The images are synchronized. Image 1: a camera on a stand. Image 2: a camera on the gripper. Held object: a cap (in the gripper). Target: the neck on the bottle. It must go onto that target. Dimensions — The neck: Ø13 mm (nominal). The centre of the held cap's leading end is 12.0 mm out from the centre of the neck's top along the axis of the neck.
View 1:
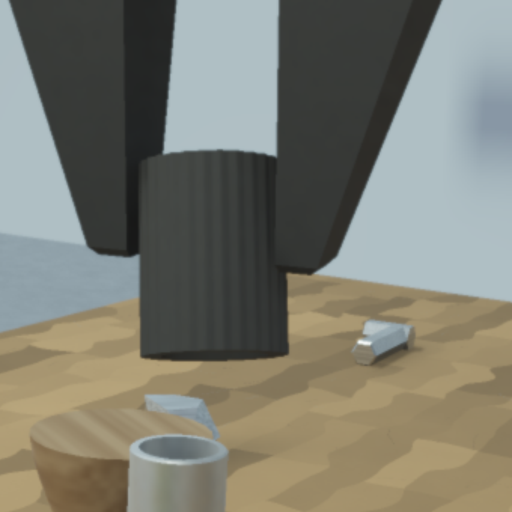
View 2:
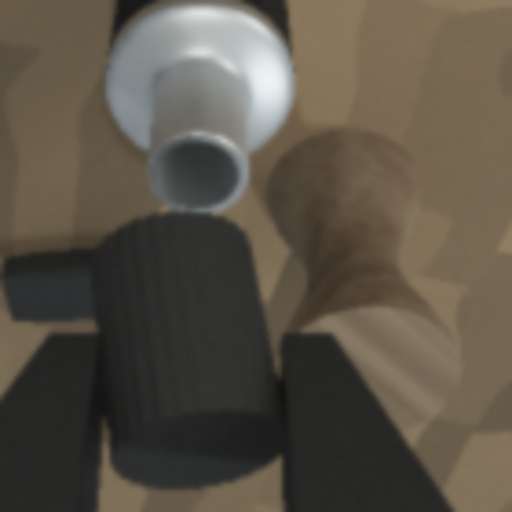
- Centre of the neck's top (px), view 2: (197, 176)
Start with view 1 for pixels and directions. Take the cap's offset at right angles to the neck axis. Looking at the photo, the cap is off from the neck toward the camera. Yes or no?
No
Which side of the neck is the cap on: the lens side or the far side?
the far side
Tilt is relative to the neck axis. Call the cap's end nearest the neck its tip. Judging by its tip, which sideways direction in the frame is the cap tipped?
Right
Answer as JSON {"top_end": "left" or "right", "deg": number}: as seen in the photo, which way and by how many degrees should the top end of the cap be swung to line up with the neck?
{"top_end": "right", "deg": 3}
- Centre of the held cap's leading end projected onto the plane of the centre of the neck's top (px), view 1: (210, 443)
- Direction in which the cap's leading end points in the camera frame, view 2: [-0.15, -0.82, 0.56]
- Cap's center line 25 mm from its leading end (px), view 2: (199, 444)
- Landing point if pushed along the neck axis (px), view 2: (174, 199)
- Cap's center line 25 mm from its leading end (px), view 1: (211, 171)
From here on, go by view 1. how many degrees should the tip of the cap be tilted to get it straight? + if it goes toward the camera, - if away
-18°
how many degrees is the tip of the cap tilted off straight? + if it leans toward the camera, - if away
+18°
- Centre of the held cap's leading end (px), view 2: (171, 259)
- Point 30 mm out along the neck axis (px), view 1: (189, 223)
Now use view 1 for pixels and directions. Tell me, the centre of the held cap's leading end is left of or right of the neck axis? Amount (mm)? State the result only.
Right, 4.1 mm
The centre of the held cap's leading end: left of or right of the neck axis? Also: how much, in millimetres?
Right, 4.1 mm
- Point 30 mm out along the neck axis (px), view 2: (193, 339)
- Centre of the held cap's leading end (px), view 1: (214, 355)
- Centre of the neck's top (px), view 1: (179, 447)
